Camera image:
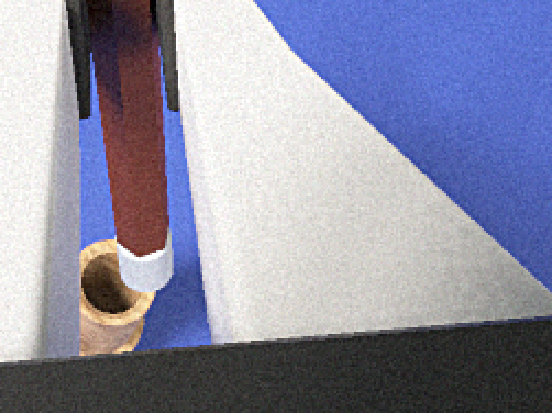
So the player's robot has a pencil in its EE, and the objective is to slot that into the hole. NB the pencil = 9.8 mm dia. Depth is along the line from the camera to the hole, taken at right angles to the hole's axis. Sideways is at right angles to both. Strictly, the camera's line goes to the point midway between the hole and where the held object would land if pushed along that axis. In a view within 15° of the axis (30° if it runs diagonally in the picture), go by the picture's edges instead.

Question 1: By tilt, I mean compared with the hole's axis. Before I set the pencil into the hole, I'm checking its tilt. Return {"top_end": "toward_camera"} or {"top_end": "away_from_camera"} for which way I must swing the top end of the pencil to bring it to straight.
{"top_end": "toward_camera"}
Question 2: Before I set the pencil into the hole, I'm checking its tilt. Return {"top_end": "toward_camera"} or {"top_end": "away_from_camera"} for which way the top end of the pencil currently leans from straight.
{"top_end": "away_from_camera"}
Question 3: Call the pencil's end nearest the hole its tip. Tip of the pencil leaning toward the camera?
Yes
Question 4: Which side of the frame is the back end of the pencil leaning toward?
Left
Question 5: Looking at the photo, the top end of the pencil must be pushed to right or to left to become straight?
right
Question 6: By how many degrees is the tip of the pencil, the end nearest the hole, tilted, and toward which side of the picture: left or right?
17° to the right
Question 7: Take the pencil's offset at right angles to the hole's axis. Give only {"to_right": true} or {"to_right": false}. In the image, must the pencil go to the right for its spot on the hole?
{"to_right": false}
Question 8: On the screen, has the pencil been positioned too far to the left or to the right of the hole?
It has been positioned too far to the right.
